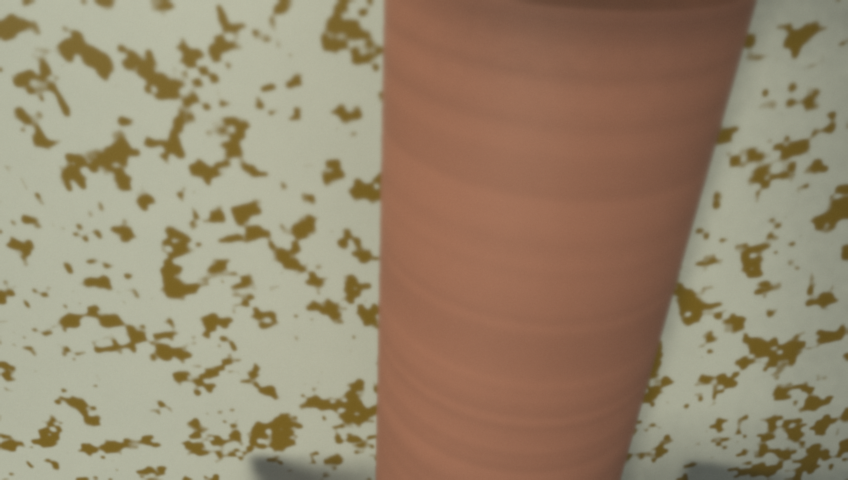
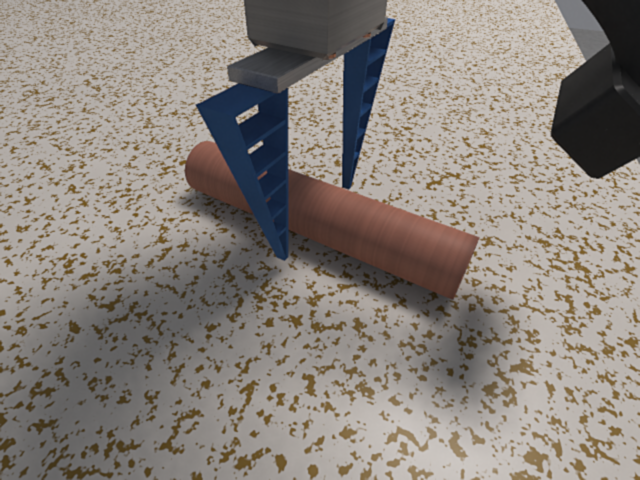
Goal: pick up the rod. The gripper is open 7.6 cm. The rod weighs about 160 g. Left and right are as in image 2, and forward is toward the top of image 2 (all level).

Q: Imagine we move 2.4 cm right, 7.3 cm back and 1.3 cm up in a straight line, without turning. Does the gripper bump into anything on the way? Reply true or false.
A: true
